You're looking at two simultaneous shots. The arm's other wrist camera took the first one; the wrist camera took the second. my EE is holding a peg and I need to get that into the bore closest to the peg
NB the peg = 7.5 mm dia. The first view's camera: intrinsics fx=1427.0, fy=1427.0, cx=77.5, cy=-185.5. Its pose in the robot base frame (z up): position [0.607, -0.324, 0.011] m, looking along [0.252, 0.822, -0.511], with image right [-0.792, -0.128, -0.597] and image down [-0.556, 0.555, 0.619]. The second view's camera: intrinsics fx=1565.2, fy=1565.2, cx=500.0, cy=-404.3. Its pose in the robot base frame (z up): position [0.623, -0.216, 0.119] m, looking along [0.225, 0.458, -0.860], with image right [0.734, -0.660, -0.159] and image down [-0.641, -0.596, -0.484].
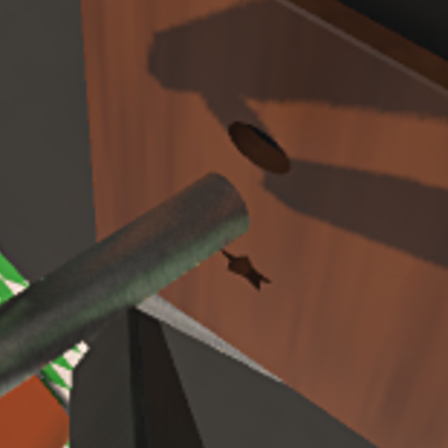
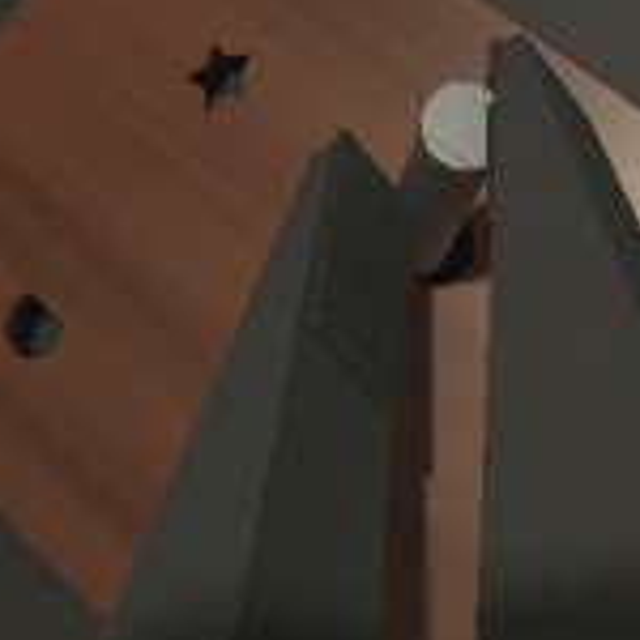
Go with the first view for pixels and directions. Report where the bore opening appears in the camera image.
(258, 148)

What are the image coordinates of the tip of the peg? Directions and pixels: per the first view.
(226, 203)

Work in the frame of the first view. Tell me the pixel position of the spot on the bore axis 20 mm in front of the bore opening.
(157, 289)

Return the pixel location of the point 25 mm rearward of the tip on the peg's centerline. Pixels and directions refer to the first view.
(41, 322)

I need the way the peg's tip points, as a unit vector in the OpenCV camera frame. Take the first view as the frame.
[0.79, -0.34, 0.50]

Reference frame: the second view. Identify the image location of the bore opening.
(437, 246)

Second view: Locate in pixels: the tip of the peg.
(415, 237)

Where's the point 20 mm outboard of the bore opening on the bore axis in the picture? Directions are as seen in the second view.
(397, 220)

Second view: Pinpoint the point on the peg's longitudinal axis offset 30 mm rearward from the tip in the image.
(453, 150)

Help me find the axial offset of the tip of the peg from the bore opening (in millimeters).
7.3 mm

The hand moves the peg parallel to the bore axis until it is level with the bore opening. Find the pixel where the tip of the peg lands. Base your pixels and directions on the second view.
(429, 246)

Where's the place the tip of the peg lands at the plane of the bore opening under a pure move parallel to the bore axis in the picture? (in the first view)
(262, 153)

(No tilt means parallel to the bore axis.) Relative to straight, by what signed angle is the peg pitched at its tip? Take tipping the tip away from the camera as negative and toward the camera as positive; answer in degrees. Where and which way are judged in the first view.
-7°

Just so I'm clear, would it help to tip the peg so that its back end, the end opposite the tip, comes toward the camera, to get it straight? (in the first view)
No

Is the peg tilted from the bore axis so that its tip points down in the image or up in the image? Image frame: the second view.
Down
